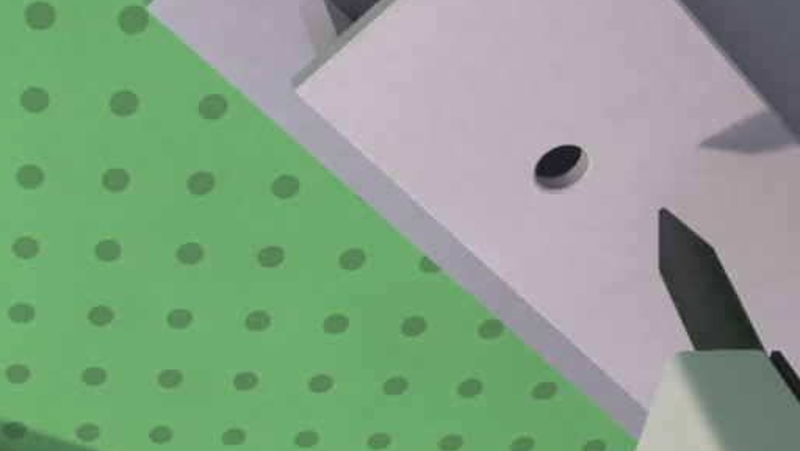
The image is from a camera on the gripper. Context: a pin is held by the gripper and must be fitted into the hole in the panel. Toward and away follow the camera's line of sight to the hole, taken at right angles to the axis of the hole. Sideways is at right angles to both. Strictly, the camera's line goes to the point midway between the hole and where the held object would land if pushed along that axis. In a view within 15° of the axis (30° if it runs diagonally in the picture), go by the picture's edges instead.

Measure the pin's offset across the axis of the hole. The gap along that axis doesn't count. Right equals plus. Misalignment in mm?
5.9 mm

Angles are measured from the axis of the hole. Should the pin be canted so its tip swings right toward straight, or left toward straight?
Left

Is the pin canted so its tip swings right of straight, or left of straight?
Right

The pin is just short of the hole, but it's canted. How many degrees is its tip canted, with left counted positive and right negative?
-5°

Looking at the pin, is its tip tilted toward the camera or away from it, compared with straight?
toward

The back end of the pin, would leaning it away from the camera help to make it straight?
No

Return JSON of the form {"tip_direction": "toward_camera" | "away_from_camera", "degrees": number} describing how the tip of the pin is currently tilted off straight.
{"tip_direction": "toward_camera", "degrees": 3}
